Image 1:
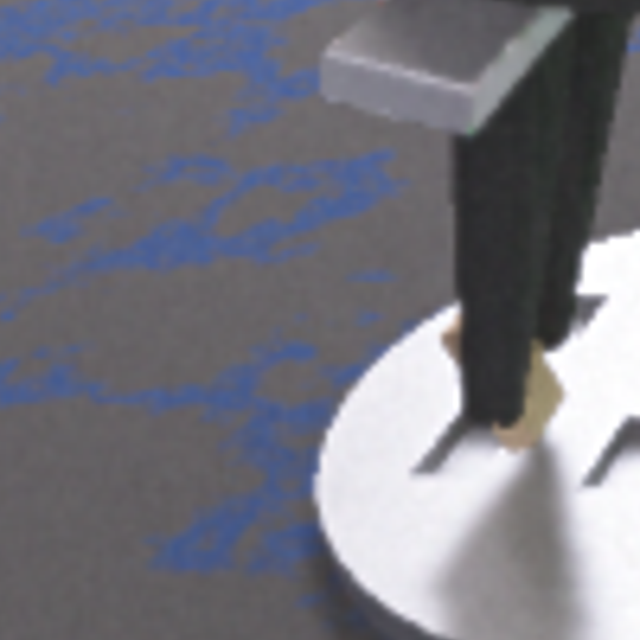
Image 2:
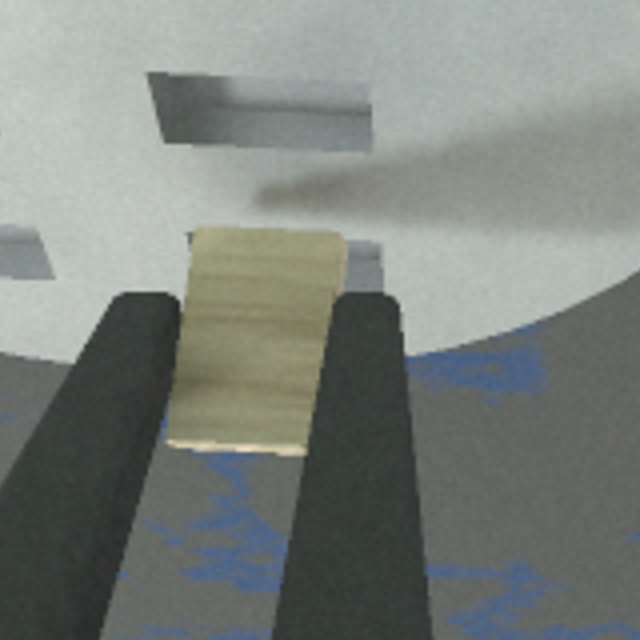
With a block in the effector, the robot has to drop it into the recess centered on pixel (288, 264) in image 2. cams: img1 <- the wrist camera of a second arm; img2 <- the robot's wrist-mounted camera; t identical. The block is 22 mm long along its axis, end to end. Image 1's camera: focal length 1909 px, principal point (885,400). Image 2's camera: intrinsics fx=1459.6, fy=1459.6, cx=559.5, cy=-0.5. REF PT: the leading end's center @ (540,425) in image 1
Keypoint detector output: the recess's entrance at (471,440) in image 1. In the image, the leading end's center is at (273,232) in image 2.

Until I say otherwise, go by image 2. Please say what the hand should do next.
Tilt the block's back end 3° to the left and 21° nearer to the camera, pivoting on its leading end. Turn it 3° clockwise, as seen from its back end. Move the block 2.2 mm to the right and 12.1 mm further from the camera. Then guide it straight in.
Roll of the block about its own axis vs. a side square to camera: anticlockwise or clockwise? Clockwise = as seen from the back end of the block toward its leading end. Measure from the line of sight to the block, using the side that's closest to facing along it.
anticlockwise
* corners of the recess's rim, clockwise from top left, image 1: (465,402), (530,407), (477,480), (408,475)
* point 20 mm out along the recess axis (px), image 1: (446,328)
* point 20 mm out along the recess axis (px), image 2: (259,434)
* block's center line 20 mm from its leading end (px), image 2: (249,433)
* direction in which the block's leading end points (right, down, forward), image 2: [0.05, -0.93, 0.36]
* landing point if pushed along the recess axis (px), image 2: (278,202)
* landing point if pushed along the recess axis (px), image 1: (543,445)
